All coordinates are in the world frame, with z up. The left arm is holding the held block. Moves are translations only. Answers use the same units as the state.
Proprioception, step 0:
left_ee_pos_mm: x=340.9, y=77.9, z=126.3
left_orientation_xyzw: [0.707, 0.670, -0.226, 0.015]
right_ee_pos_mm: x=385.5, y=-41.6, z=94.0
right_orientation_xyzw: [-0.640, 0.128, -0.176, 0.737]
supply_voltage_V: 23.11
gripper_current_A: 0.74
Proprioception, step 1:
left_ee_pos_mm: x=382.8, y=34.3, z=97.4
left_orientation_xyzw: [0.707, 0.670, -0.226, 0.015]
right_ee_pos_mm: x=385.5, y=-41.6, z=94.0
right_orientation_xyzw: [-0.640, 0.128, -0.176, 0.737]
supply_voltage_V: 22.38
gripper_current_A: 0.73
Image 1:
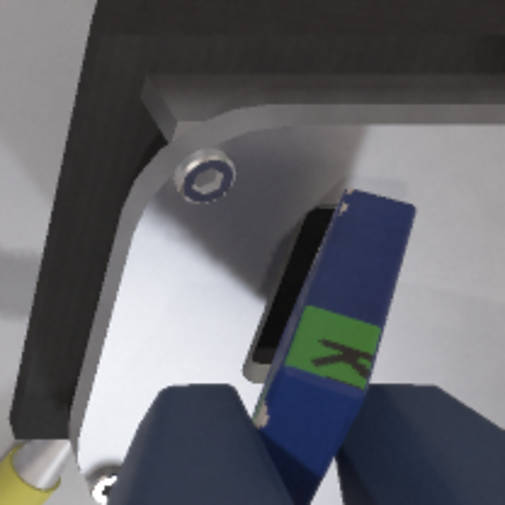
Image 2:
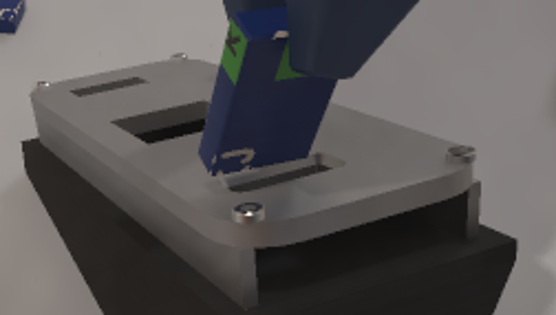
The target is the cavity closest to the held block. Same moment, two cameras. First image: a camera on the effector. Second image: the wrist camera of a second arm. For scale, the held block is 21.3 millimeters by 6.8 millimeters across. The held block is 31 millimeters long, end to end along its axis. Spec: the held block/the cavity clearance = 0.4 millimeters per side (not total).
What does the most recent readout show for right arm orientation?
[-0.640, 0.128, -0.176, 0.737]

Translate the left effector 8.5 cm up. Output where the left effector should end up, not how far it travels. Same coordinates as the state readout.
x=382.8, y=34.3, z=182.4
